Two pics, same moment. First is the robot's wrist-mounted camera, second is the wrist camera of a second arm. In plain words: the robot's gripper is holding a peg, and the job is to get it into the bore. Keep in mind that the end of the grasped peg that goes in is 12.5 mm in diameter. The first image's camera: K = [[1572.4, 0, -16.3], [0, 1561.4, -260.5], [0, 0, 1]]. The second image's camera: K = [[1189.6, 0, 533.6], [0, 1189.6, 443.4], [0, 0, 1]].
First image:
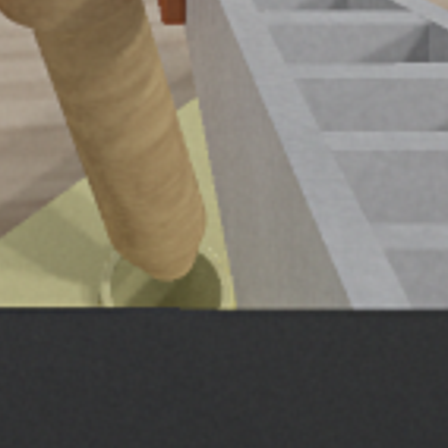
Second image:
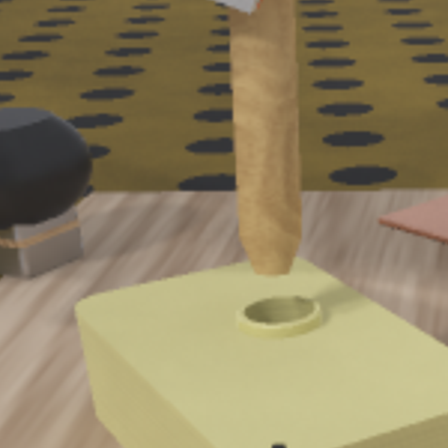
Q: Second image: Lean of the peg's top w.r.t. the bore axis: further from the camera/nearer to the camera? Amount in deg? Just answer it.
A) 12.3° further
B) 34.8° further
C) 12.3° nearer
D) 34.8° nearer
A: A
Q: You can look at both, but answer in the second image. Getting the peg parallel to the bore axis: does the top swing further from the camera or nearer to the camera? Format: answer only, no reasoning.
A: Nearer
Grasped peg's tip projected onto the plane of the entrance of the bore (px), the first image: (166, 292)
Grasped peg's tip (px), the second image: (272, 273)
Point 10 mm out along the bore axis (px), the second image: (274, 263)
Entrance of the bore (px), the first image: (165, 288)
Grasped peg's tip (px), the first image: (168, 256)
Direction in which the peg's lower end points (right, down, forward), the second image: [-0.02, 0.96, 0.27]
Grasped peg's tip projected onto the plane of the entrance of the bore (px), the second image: (276, 309)
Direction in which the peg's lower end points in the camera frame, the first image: [0.26, 0.77, 0.59]
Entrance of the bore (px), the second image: (279, 309)
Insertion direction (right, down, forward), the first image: [0.04, 0.79, 0.61]
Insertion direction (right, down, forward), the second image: [0.00, 0.88, 0.48]
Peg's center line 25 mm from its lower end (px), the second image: (267, 147)
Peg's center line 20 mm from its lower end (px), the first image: (136, 160)
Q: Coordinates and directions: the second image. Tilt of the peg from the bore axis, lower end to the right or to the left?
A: Left
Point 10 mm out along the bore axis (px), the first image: (168, 243)
